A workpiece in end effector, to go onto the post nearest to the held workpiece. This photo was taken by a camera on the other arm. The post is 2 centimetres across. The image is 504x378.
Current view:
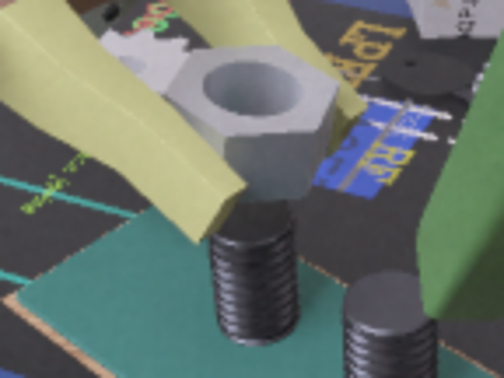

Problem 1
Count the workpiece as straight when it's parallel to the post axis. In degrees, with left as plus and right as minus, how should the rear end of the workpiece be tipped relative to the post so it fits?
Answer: +10°
